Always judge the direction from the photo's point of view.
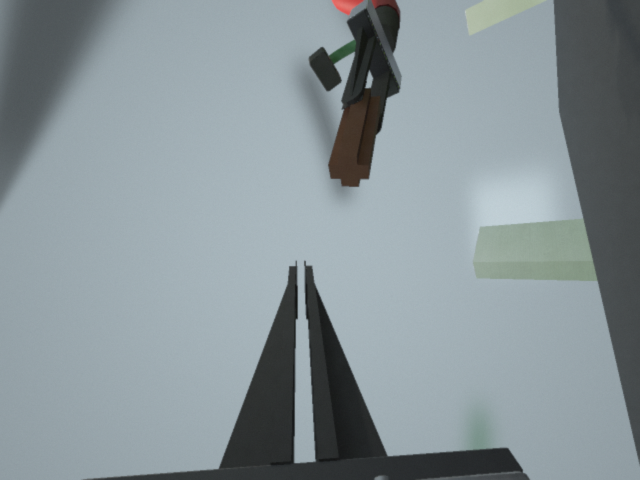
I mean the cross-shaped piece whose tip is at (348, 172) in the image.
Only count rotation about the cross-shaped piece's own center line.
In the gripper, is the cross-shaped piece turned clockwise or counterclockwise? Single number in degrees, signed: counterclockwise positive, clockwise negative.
-24
